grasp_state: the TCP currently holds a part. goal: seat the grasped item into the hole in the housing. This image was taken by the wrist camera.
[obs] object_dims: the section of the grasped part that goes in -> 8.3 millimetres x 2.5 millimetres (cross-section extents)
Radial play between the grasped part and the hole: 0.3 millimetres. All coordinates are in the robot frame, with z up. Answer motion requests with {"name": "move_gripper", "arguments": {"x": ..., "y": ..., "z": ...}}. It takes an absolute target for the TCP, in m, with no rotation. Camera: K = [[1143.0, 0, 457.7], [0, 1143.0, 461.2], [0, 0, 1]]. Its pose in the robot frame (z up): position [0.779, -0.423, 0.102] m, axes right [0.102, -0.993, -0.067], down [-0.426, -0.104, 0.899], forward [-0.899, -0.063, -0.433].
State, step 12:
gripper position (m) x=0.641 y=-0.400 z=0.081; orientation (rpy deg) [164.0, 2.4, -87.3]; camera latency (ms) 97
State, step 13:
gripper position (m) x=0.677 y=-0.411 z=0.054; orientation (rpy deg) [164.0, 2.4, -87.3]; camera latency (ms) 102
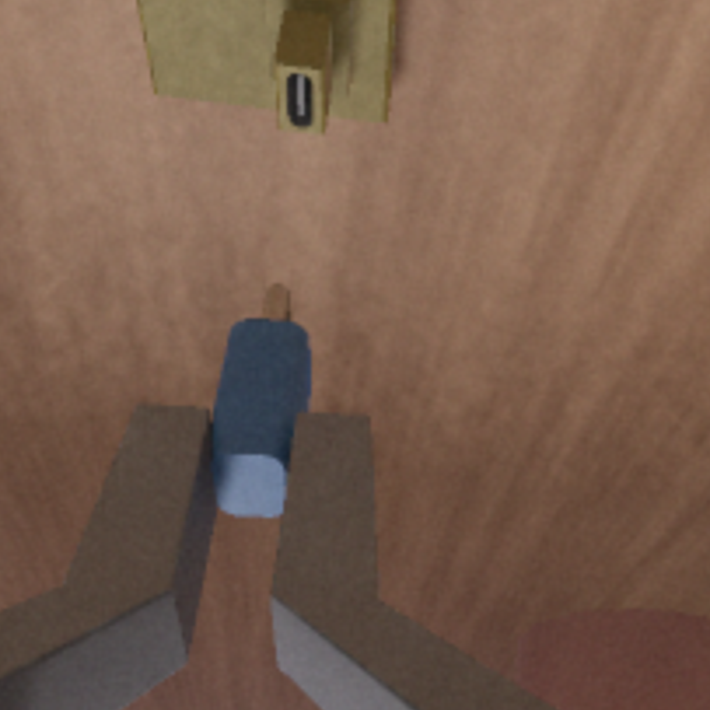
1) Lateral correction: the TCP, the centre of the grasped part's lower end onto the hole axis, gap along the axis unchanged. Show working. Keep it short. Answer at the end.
Now at x=0.677 y=-0.411 z=0.054
Move by x=0.003 y=0.001 z=0.000
x: 0.677 + 0.003 = 0.680
y: -0.411 + 0.001 = -0.410
z: 0.054 + 0.000 = 0.054
So: {"name": "move_gripper", "arguments": {"x": 0.680, "y": -0.410, "z": 0.054}}
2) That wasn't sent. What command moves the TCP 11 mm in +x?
{"name": "move_gripper", "arguments": {"x": 0.688, "y": -0.411, "z": 0.054}}
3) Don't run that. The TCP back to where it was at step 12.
{"name": "move_gripper", "arguments": {"x": 0.641, "y": -0.400, "z": 0.081}}
